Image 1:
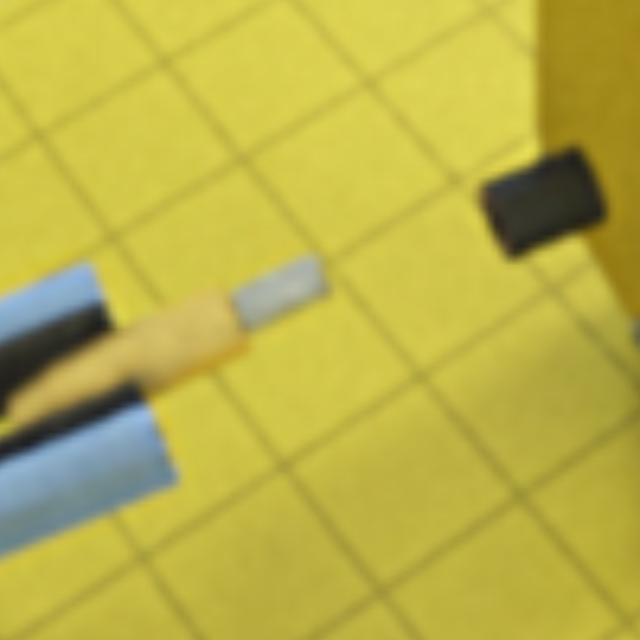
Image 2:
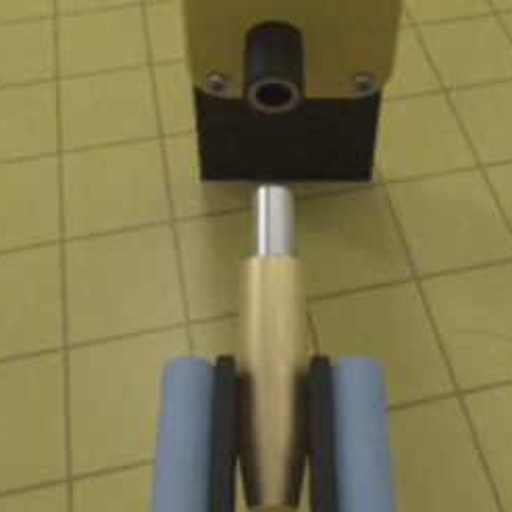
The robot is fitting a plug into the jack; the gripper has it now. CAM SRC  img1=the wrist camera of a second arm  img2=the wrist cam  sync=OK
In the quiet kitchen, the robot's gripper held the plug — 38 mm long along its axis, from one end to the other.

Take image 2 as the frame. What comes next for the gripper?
Tilt the plug's rear end 8.2° towards the camera, pivoting on its tip. Shift the plug 0.35 cm away from the camera. Then push it straight in.
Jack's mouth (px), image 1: [494, 222]
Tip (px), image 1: [325, 272]
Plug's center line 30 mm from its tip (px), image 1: [82, 390]
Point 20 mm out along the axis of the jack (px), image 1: [332, 288]
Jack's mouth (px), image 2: [273, 95]
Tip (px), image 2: [272, 190]
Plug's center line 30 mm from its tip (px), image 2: [272, 429]
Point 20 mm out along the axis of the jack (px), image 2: [273, 202]
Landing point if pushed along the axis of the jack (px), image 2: [272, 80]
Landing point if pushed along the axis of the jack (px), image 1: [493, 205]

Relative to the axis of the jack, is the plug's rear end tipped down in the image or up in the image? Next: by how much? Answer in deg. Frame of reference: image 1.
Down, 4.1°

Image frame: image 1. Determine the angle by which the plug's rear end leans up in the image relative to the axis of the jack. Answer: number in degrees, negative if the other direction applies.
-4.1

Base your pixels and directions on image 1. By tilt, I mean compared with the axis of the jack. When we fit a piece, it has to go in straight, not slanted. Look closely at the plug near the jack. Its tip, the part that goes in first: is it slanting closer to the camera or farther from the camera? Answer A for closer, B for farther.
A

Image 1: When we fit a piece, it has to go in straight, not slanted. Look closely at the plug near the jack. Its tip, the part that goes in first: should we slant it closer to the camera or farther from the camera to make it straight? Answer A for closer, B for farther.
B
